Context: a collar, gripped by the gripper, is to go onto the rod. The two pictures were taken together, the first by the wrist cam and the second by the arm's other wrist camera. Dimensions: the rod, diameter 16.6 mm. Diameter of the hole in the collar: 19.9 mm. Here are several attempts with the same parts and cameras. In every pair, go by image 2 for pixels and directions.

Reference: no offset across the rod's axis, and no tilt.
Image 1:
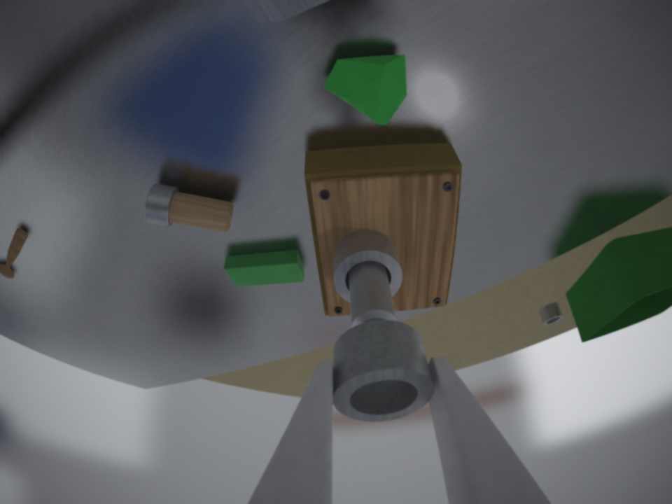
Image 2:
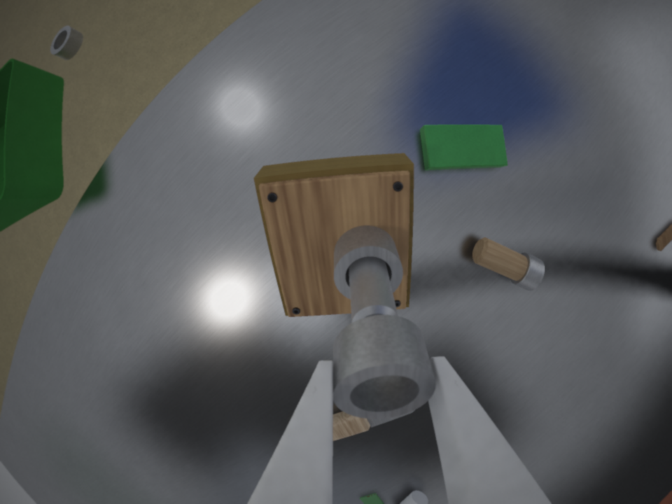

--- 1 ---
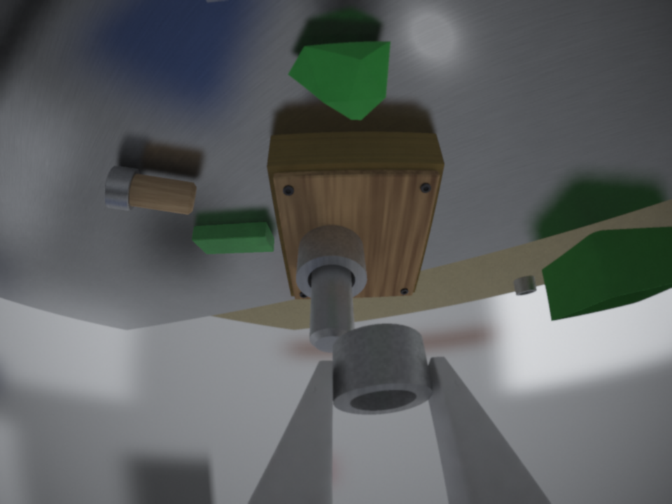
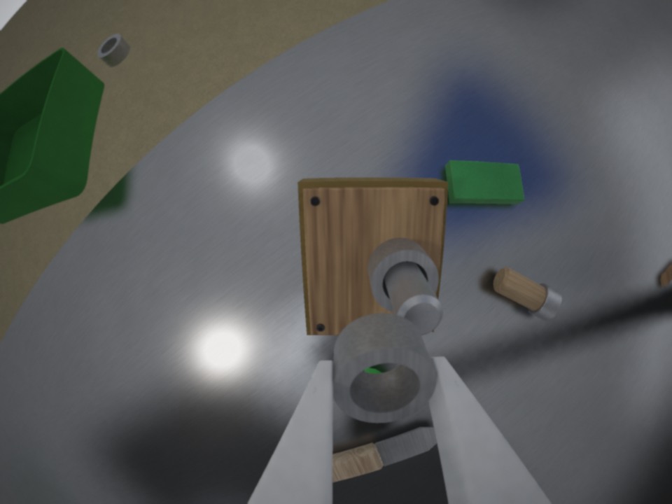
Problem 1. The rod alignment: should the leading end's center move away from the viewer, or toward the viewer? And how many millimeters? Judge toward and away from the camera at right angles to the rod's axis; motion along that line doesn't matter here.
Toward, 3.3 mm
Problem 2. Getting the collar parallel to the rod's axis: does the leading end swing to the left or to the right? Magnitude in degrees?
0 degrees
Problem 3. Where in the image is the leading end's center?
[378, 350]
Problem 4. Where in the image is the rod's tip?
[421, 319]
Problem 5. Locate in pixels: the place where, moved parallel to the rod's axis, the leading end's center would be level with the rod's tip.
[377, 340]
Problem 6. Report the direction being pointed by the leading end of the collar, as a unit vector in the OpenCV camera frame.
[0.02, -0.32, 0.95]

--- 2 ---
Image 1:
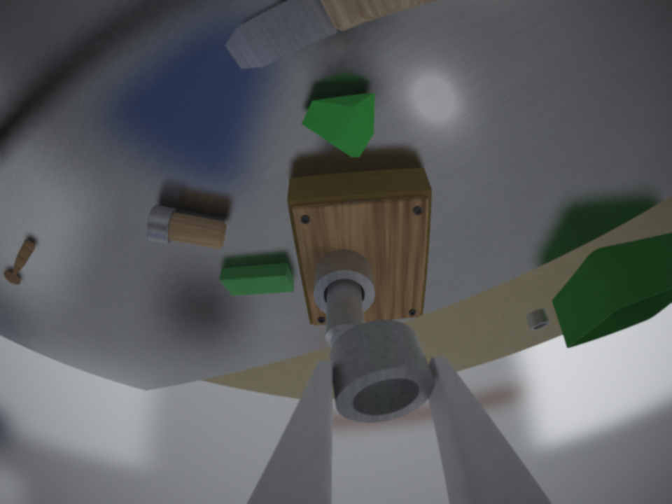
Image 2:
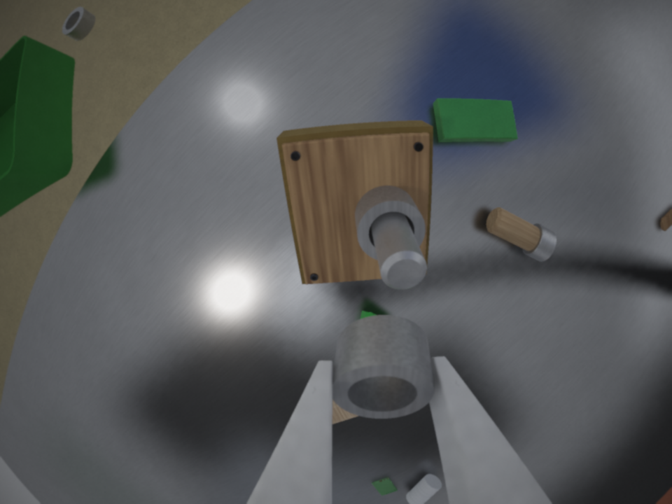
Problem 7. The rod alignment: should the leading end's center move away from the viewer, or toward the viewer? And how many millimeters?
Toward, 12.7 mm
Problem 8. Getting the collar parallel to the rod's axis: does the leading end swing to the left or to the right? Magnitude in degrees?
Left, 6 degrees
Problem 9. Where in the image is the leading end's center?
[382, 346]
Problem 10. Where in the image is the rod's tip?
[405, 274]
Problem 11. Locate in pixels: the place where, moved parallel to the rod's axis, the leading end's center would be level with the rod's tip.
[376, 308]
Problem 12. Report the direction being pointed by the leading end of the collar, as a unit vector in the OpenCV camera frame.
[0.11, -0.53, 0.84]

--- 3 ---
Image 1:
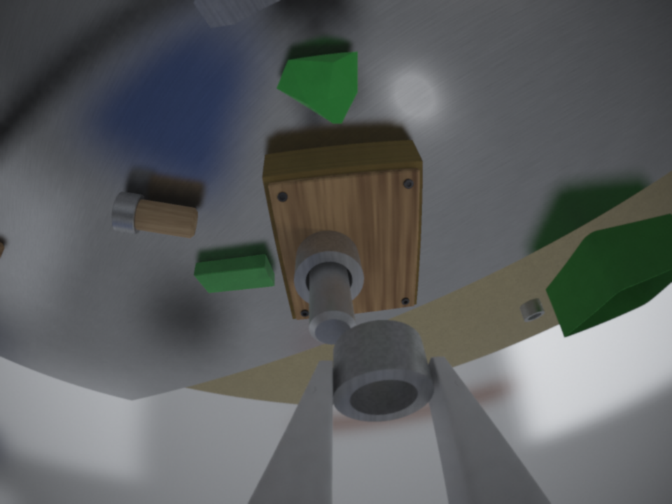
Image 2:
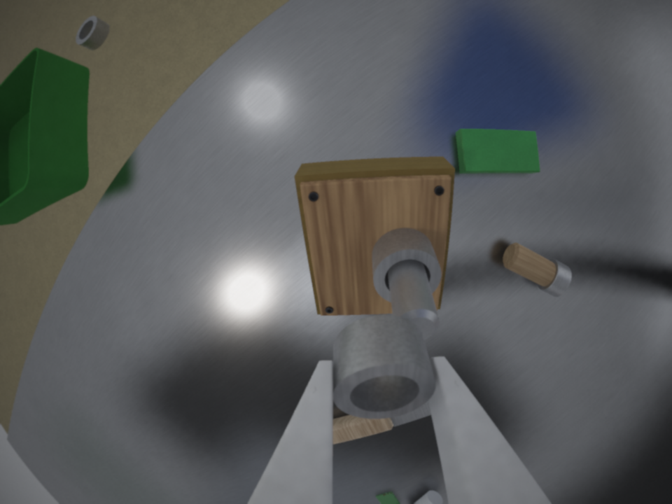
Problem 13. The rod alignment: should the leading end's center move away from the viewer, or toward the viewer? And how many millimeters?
Away, 4.0 mm
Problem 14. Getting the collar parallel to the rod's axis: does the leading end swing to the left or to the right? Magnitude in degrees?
Right, 4 degrees
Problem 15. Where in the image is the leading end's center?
[378, 347]
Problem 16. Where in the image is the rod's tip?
[417, 330]
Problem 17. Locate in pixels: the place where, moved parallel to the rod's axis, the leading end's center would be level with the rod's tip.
[377, 327]
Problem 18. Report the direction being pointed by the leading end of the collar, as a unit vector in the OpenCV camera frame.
[0.00, -0.52, 0.85]

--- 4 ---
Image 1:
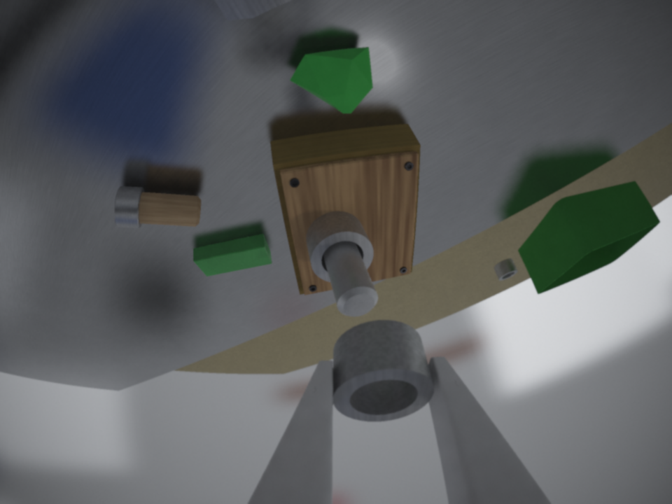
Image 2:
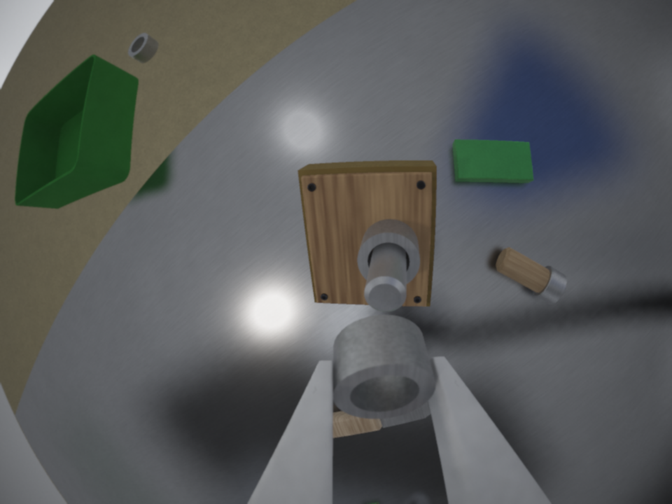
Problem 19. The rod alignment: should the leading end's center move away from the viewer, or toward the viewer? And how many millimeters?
Toward, 3.3 mm
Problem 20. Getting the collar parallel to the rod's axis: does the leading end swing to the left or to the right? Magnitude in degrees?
Right, 11 degrees
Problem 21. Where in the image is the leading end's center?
[378, 347]
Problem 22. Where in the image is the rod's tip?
[384, 297]
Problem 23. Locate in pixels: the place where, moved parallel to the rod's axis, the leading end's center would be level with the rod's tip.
[383, 304]
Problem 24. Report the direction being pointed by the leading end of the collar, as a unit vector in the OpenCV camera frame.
[0.00, -0.52, 0.85]

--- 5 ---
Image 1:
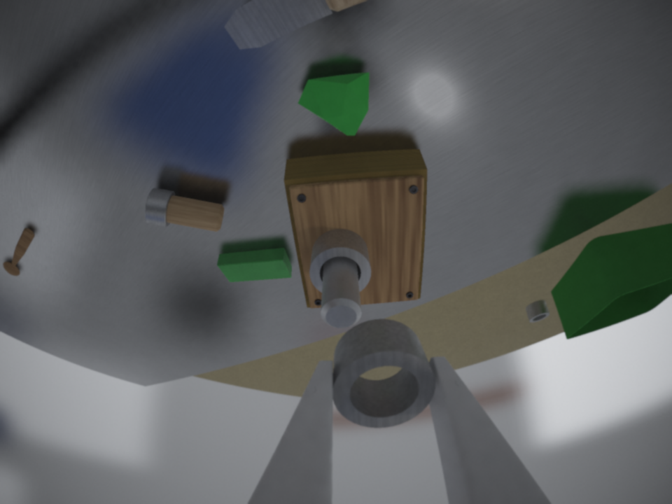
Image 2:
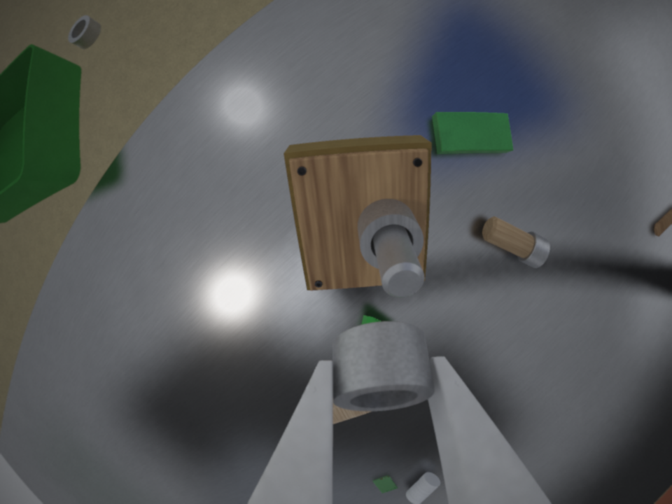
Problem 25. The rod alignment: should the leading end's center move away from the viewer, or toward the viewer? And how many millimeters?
Toward, 1.5 mm
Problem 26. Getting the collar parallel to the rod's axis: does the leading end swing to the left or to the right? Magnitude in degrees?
Left, 3 degrees
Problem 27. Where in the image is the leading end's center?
[378, 343]
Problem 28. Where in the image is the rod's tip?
[404, 283]
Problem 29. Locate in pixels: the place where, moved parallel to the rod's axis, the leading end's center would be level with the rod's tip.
[371, 294]
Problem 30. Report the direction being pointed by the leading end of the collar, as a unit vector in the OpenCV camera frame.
[-0.02, -0.74, 0.67]
